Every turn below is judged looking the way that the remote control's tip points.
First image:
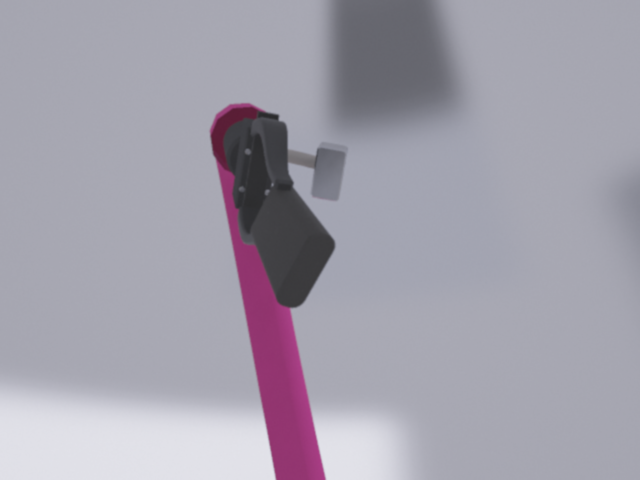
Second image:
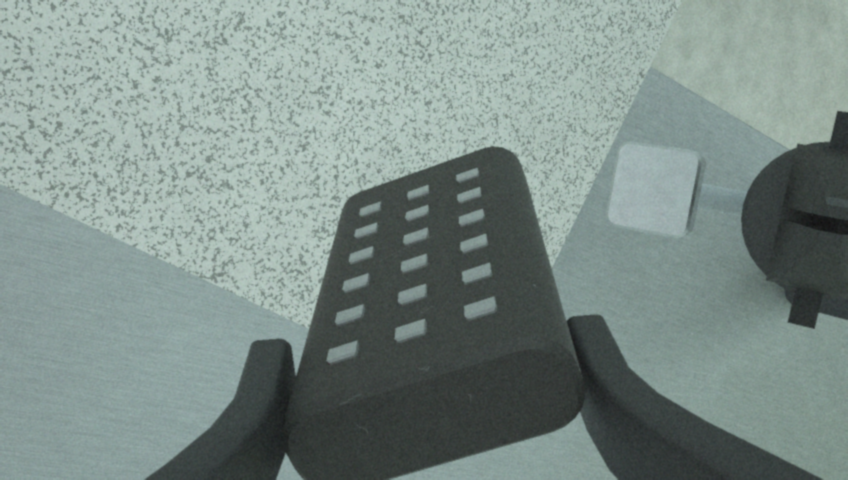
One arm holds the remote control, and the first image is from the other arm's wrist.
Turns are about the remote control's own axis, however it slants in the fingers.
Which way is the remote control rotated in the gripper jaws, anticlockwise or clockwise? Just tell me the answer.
anticlockwise
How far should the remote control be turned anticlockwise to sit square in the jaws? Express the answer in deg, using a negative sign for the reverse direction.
-17
